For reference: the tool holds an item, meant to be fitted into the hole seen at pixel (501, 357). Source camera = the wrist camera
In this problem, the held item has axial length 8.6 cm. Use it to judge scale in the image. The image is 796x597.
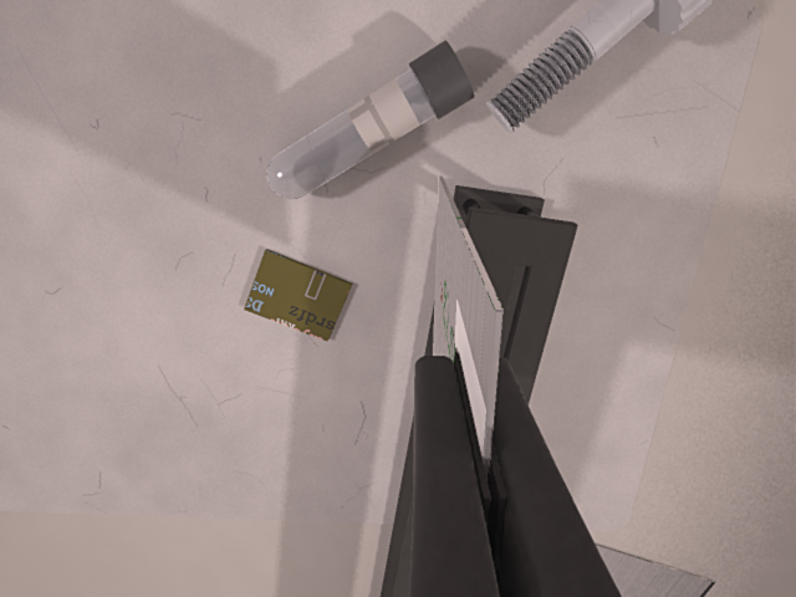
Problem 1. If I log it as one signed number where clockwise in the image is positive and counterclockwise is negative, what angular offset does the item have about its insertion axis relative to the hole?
-8°
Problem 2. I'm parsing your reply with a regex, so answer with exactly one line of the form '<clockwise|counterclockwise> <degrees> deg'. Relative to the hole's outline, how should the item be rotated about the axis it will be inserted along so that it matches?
clockwise 8 deg
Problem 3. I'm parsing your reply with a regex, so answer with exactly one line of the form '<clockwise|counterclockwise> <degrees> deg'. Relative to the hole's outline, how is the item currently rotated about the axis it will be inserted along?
counterclockwise 8 deg
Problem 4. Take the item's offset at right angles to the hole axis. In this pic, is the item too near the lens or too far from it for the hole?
Too near
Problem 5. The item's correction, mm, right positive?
10.5 mm
